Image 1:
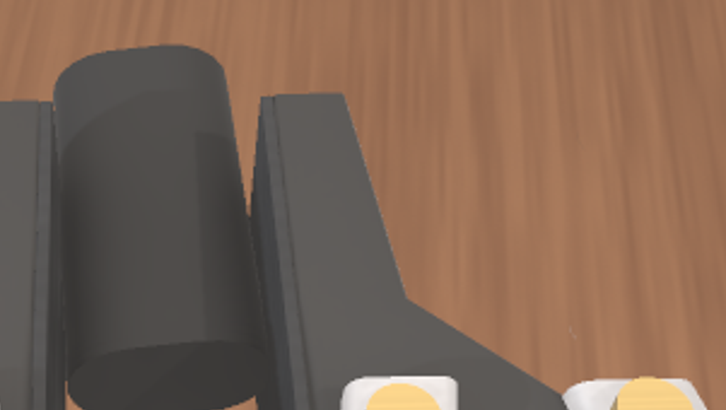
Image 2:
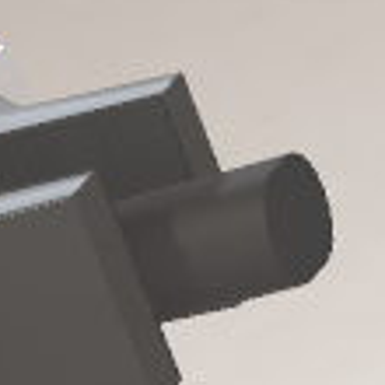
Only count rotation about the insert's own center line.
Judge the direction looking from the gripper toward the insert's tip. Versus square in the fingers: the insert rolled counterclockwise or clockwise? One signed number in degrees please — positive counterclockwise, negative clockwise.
4

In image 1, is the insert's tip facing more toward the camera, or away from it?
away
